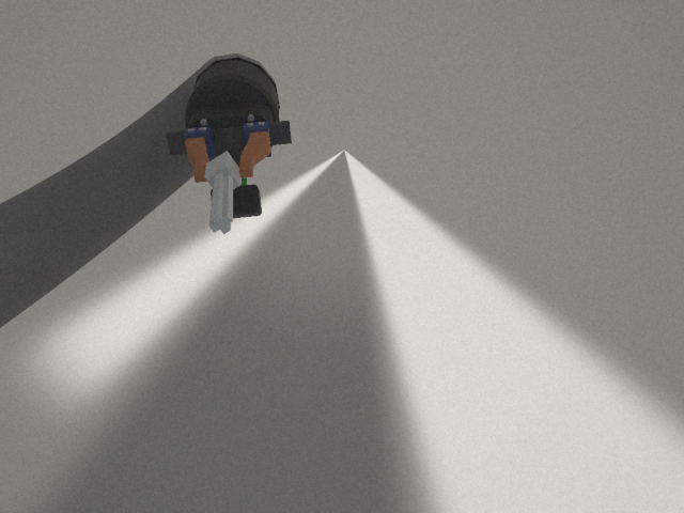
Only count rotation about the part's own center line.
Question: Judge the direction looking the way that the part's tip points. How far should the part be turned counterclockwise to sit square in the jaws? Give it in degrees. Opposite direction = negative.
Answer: 26
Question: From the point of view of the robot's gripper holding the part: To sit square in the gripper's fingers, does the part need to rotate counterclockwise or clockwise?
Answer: Counterclockwise
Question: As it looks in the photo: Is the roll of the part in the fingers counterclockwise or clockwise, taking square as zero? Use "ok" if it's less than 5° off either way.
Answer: Counterclockwise
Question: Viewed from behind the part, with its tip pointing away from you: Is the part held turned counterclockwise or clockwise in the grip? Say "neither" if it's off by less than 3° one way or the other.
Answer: Clockwise
